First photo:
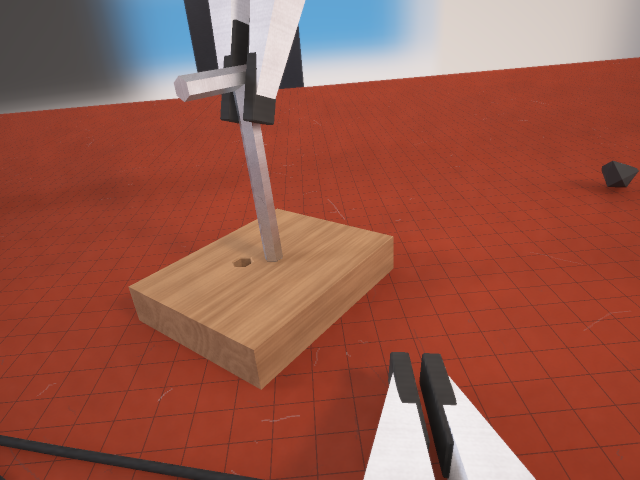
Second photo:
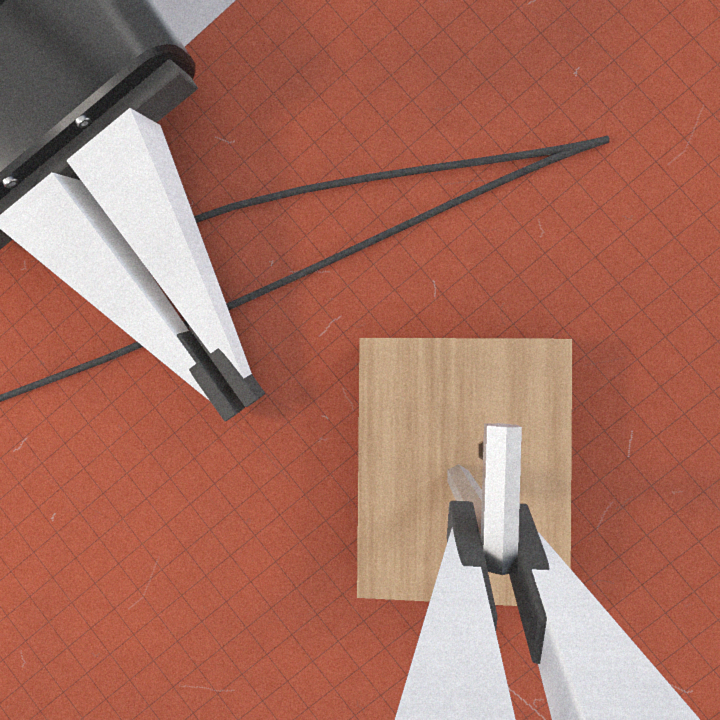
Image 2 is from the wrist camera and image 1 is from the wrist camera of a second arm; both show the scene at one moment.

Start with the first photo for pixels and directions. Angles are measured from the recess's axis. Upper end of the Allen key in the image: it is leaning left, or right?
left
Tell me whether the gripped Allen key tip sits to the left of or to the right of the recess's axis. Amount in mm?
right, 13.9 mm
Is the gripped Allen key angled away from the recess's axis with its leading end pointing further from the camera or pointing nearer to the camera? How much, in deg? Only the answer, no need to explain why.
nearer, 2 degrees
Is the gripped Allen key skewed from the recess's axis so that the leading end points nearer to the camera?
yes
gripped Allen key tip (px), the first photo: (274, 258)
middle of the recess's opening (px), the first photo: (242, 261)
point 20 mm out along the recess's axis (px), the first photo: (235, 220)
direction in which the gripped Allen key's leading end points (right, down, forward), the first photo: [0.12, 0.90, 0.42]
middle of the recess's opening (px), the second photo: (489, 451)
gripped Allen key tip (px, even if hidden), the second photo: (457, 475)
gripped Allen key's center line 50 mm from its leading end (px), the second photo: (479, 515)
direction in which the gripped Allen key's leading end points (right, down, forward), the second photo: [0.05, 0.00, 1.00]
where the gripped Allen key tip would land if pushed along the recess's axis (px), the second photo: (457, 475)
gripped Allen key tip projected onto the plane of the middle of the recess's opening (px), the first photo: (274, 259)
